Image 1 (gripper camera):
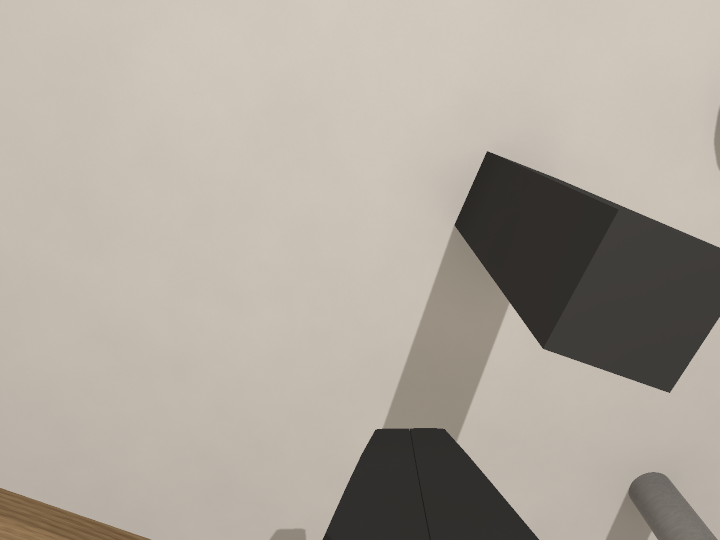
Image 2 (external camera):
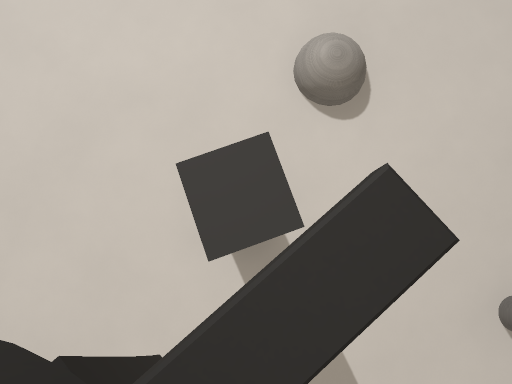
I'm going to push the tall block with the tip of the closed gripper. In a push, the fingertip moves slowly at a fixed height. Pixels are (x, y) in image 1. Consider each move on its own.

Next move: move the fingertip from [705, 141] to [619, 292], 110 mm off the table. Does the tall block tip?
Yes.

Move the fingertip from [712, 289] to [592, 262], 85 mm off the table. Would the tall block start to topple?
Yes.
